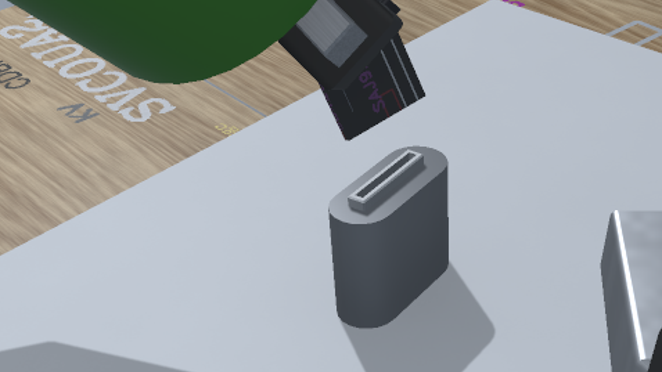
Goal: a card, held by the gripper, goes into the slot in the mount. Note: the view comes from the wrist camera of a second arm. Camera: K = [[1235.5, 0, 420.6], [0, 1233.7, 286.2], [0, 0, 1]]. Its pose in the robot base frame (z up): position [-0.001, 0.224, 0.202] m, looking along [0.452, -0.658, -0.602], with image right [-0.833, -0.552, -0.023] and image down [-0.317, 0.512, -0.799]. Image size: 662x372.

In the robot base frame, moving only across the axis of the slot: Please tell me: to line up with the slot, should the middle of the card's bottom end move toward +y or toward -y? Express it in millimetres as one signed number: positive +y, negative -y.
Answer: +1.2
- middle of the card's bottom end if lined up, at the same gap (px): [384, 120]
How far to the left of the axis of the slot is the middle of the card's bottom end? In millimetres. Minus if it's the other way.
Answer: -0.5
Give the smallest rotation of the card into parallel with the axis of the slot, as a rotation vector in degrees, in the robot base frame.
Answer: [1, -26, 0]
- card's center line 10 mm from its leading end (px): [369, 81]
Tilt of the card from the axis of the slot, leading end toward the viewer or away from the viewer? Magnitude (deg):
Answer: toward, 15°
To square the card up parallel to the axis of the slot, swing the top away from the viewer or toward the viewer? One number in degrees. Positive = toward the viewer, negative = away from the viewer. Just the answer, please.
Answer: +15
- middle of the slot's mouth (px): [386, 174]
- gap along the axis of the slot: 15.7 mm
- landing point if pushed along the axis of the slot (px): [388, 172]
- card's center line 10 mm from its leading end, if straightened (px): [384, 82]
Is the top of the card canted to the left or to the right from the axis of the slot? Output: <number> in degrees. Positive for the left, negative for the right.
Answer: +21
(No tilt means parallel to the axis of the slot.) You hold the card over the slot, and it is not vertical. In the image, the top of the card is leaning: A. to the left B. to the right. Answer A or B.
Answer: A
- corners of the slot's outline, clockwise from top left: [354, 195], [409, 152], [416, 154], [362, 197]
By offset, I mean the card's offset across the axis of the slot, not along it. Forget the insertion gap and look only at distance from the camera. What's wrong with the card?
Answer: Too far from the camera.
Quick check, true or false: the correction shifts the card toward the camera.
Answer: True
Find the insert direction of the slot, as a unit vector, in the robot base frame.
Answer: [0.00, 0.00, -1.00]
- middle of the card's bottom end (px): [386, 118]
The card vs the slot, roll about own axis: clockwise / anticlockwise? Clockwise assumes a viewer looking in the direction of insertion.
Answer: clockwise
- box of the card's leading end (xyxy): [345, 95, 426, 141]
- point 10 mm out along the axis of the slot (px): [384, 140]
